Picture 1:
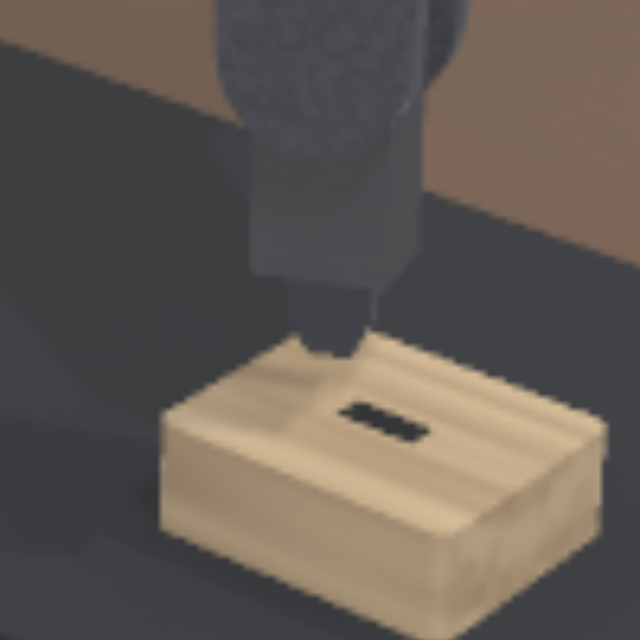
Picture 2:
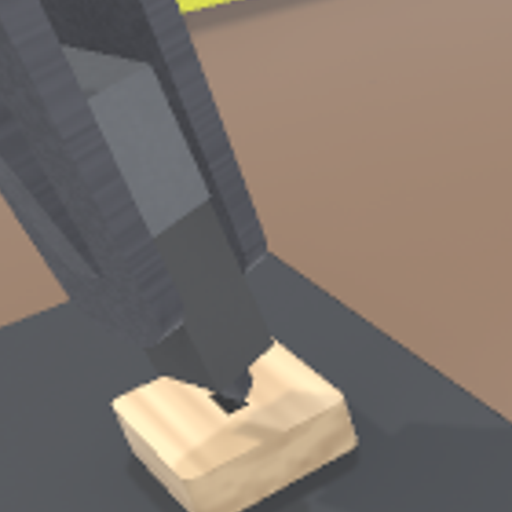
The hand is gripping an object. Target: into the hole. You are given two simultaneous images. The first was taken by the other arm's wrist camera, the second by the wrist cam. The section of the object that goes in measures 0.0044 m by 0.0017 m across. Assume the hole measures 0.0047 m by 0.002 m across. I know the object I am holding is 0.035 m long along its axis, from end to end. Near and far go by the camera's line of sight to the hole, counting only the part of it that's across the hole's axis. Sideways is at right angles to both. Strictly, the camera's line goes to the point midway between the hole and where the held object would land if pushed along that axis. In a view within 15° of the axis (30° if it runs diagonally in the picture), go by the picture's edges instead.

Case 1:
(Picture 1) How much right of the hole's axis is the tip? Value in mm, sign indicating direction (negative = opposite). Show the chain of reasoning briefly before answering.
Tip at (331, 353), hole at (384, 421)
Gap along the axis ≈ 2.5 mm
Pushed straight in, it lands at (329, 398)
Its miss has a component of 56.8 px left
Scale that way ≈ 19.74 px/mm
Offset = 56.8 / 19.74 = 2.9 mm
=> -2.9

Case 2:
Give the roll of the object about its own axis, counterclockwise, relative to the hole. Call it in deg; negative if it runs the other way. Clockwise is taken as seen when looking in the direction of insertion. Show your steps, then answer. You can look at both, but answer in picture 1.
Across its tip, its midline runs from (309, 350) to (353, 356)
Matched to the hole, that would run from (312, 348) to (349, 358)
So it's rolled about 20° counterclockwise
=> 20

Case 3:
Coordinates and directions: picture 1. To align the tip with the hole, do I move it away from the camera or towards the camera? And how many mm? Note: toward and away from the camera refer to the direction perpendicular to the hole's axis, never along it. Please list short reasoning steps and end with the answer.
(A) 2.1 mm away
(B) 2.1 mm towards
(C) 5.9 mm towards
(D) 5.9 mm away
Picture 1: tip at (331, 353), hole at (384, 421)
Picture 2: tip at (235, 395), hole at (228, 400)
Let g be the gap along the axis, d the offset away from picture 1's camera, and s the offset to the right in picture 1
s ≈ -2.9 mm
In picture 1 it looks 3.2 mm out along the axis: 0.88 g + 0.47 d = 3.2
In picture 2 it looks 0.2 mm out along the axis: 0.84 g - 0.4 d + 0.37 s = 0.2
Solving: g = 2.5 mm, d = 2.1 mm
=> B

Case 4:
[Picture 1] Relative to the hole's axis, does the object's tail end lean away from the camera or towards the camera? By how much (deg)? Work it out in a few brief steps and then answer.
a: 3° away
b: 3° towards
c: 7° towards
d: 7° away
If it were straight, the object would be seen about 63° from end-on
It's seen about 70° from end-on
Its tail end leans 70 - 63 = 7° away from the camera, so its tip points towards the camera
=> d
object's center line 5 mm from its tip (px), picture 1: (334, 257)
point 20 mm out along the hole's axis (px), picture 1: (404, 52)
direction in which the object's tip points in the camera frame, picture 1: [-0.03, 0.99, 0.10]
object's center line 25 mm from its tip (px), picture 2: (126, 180)
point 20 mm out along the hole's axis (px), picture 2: (161, 224)
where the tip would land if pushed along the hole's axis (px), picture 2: (243, 415)

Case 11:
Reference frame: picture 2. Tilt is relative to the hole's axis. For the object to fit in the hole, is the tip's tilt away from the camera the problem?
Yes

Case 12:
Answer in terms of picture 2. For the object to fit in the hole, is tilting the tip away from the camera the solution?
No

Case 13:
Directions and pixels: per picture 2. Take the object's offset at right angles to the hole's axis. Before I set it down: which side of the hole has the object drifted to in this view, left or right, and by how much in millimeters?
Right, 0.7 millimeters

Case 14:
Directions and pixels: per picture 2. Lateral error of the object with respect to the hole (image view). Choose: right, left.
Right
